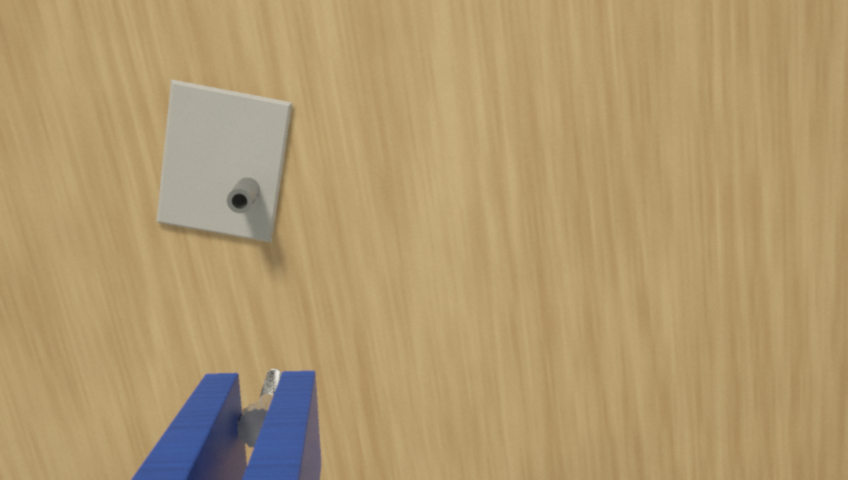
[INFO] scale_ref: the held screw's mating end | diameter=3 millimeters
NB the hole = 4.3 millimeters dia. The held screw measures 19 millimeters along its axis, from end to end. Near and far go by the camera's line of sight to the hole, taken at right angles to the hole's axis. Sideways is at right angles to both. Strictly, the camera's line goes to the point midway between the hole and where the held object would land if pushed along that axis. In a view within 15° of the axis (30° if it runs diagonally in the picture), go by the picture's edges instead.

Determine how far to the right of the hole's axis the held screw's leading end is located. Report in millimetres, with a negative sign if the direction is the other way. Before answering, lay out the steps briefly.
Tip at [274, 376], hole at [239, 201]
Gap along the axis ≈ 84.0 mm
Pushed straight in, it lands at [319, 233]
Its miss has a component of 85.6 px to the right
Scale that way ≈ 3.77 px/mm
Offset = 85.6 / 3.77 = 22.7 mm
So: 22.7
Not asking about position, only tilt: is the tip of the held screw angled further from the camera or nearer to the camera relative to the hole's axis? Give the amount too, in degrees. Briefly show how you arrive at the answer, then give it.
If it were straight, the held screw would be seen about 28° from end-on
It's seen about 26° from end-on
Its tail end leans 28 - 26 = 2° nearer to the camera, so its tip points further from the camera
So: further, 2 deg
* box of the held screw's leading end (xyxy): [266, 368, 283, 383]
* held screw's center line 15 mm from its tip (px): [263, 415]
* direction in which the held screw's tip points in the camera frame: [-0.05, -0.27, 0.96]
